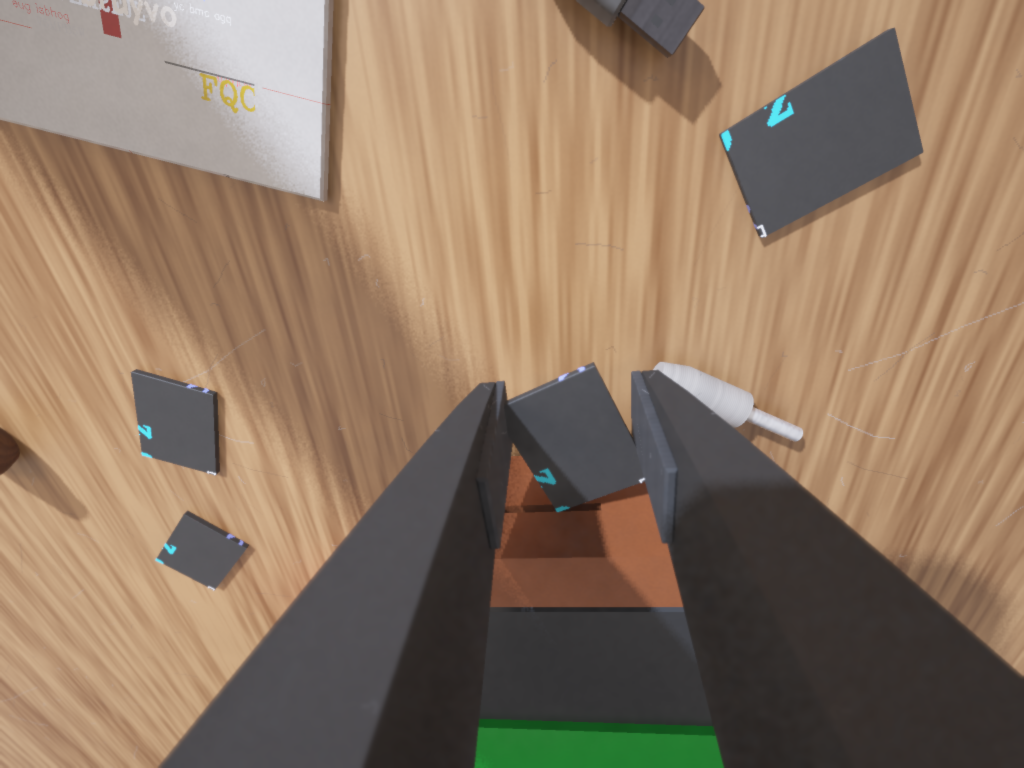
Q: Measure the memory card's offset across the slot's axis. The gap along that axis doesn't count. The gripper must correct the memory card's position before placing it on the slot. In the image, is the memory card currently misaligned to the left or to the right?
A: To the right
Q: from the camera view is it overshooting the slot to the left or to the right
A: to the right
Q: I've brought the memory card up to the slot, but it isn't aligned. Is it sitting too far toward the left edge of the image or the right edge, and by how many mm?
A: The right edge, 12.8 mm
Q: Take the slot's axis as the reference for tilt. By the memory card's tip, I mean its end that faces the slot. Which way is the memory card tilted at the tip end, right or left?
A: Right
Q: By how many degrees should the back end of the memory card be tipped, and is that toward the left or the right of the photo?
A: 22°, toward the right.
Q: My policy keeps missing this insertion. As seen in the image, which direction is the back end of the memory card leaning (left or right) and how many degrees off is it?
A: Left, 22 degrees
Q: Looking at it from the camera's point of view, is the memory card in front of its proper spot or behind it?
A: front
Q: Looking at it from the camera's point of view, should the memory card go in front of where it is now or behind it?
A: behind
